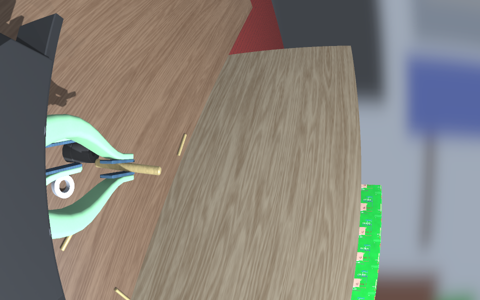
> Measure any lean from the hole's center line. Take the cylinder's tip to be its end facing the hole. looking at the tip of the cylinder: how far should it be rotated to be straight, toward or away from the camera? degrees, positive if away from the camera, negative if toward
+4°
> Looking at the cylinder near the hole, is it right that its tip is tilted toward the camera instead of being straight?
Yes
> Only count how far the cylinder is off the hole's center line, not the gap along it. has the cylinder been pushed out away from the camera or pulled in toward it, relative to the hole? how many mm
pushed out away from the camera, 2.3 mm
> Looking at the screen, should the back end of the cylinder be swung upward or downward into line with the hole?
upward
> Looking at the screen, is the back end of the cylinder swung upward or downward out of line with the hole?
downward
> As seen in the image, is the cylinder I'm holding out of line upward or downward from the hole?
downward
